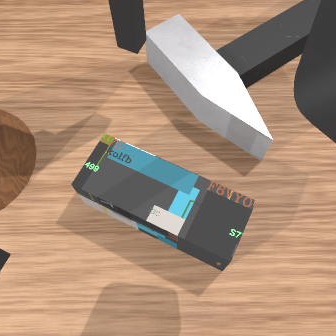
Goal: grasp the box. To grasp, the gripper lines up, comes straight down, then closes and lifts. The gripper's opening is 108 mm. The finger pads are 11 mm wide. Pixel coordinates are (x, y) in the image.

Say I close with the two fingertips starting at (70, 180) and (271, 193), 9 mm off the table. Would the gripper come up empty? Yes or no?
Yes
